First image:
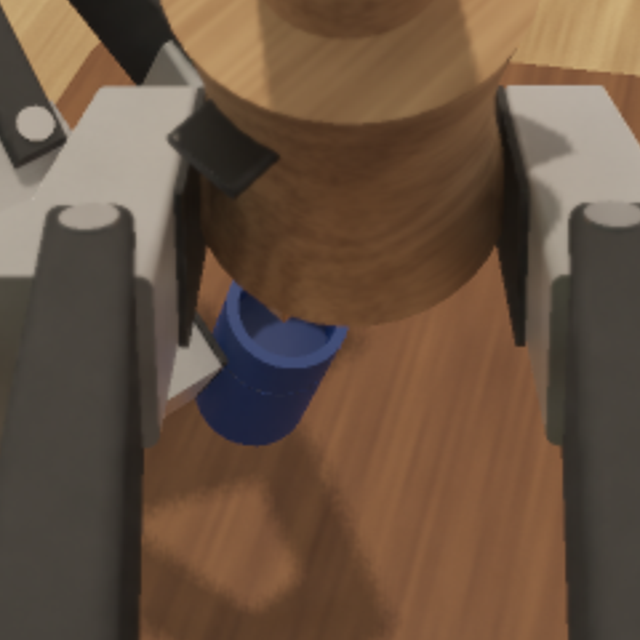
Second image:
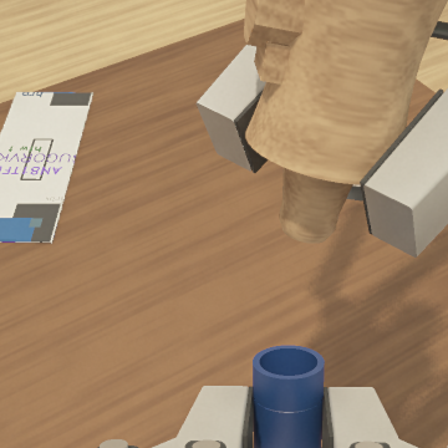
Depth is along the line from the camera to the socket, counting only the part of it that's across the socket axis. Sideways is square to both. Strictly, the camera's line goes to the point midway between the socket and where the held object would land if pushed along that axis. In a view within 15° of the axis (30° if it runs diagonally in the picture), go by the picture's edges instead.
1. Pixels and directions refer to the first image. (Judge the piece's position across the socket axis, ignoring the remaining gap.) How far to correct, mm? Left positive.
4 mm
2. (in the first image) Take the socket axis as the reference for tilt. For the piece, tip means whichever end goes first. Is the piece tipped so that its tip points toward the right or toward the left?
Its tip points toward the right.
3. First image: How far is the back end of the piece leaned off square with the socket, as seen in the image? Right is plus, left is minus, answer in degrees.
-12.0°
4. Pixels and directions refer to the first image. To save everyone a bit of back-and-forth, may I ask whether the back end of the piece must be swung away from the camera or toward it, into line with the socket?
Away
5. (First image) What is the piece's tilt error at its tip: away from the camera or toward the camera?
The tip is off by 6.5° away from the camera.
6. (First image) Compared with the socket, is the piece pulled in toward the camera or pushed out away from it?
Pulled in
